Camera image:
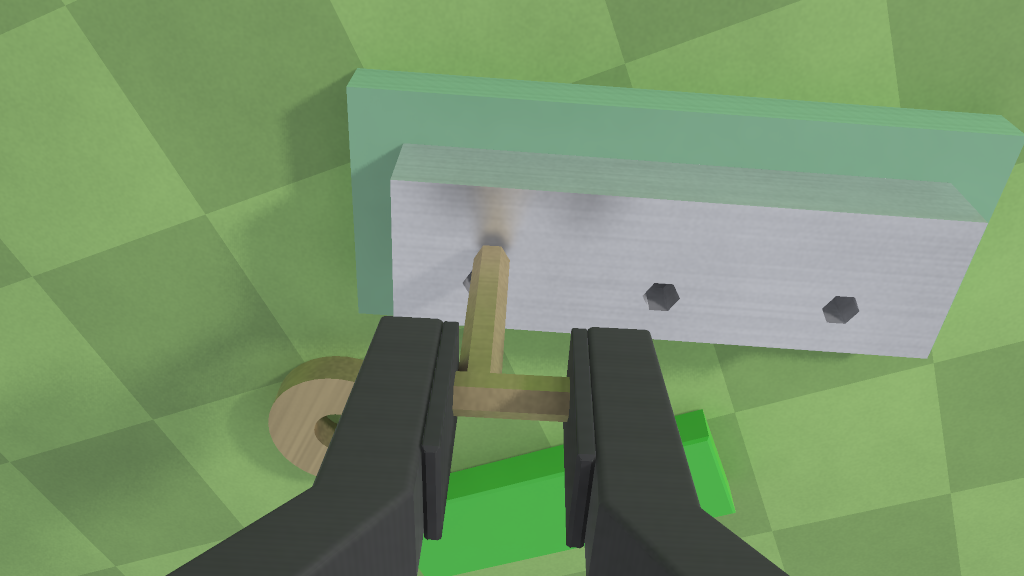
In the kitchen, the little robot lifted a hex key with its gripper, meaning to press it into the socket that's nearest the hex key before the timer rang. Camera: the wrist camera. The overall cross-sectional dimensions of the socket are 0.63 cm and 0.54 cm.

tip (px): (491, 258)
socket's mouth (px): (481, 284)
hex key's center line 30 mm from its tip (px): (478, 381)
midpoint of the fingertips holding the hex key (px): (513, 367)
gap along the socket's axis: 0.2 cm
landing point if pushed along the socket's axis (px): (492, 252)
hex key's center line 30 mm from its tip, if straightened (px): (478, 381)

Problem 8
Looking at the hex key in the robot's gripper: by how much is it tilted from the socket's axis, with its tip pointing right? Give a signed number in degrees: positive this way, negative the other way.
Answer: 0

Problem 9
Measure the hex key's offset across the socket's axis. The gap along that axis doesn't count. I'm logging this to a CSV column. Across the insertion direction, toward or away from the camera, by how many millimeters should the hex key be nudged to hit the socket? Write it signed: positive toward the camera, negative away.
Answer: -6

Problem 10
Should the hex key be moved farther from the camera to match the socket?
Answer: Yes

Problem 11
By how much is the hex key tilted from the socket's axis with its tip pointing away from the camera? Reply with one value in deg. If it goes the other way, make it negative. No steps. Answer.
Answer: 0
